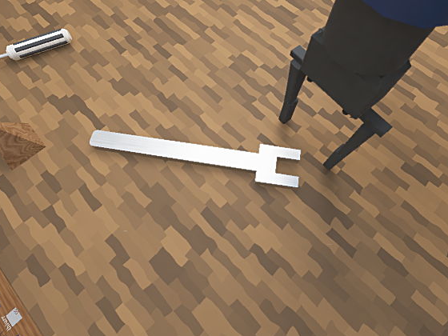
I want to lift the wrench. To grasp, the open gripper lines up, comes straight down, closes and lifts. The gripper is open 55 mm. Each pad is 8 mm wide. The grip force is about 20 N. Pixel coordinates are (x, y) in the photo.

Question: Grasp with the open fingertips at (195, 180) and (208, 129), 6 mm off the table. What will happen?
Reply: It's held firmly, and lifts cleanly.
